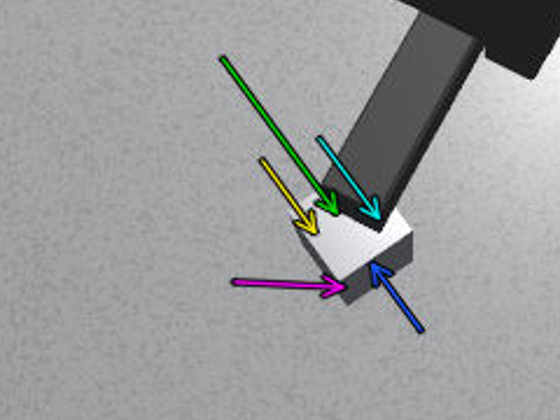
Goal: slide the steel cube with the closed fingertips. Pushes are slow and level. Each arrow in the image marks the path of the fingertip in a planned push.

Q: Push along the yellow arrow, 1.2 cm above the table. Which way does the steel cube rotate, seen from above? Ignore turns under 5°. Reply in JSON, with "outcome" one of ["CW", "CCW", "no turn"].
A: {"outcome": "CCW"}
